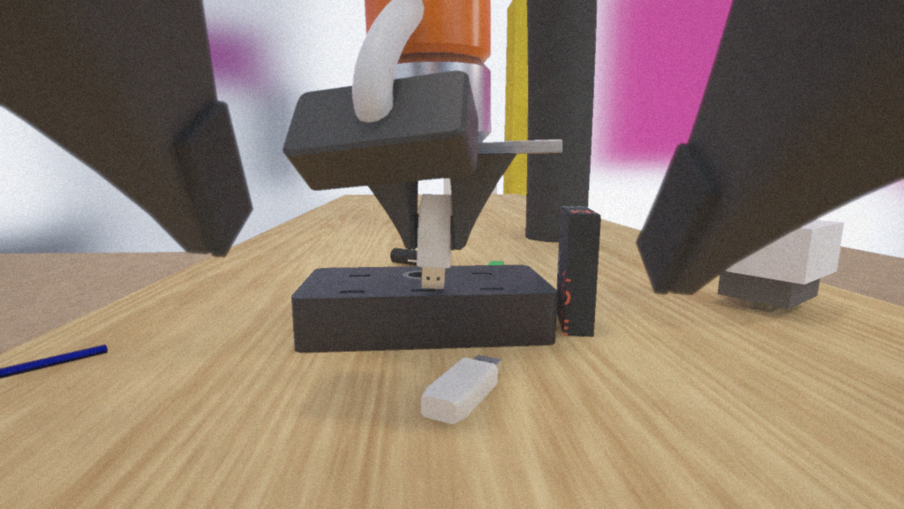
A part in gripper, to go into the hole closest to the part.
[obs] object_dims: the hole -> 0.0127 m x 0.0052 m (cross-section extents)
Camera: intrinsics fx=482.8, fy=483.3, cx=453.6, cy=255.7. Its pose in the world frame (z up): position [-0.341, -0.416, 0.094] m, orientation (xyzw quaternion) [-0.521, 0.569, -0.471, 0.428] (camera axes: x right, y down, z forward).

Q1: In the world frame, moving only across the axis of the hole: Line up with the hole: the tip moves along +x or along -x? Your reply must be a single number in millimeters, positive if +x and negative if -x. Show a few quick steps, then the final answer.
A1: Move right ≈ -5.1 mm, along [-0.04, -1.00, 0.00]
Move to the far side ≈ -1.9 mm, along [1.00, -0.04, 0.00]
x: -5.1 × -0.04 + -1.9 × 1.0 = -1.7 mm
=> -1.7

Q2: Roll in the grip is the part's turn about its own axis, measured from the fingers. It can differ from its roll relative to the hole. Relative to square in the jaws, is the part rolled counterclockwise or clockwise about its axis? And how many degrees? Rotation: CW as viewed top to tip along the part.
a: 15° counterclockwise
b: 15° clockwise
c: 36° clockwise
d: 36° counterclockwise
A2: a

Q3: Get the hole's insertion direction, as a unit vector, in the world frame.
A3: [0.00, 0.00, -1.00]

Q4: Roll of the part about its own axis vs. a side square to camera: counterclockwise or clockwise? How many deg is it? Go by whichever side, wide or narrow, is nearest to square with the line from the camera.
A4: clockwise, 1°

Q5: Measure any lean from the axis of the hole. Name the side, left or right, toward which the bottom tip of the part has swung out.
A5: left

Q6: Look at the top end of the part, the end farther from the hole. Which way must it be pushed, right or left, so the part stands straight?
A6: Left

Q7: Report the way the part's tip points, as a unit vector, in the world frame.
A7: [-0.02, 0.05, -1.00]

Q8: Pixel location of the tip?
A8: (432, 288)

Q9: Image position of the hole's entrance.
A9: (423, 290)

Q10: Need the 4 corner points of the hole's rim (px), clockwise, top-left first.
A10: (410, 289), (434, 288), (435, 291), (410, 291)

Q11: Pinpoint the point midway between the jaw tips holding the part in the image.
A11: (435, 248)

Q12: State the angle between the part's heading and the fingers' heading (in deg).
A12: 5°

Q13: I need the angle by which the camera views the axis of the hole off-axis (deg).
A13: 75°

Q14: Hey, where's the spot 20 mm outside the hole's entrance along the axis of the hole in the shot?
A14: (422, 252)

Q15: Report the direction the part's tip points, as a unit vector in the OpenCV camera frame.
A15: [-0.05, 0.98, 0.17]

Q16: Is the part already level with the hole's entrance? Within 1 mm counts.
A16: yes

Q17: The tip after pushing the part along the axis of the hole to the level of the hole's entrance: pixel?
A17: (432, 289)
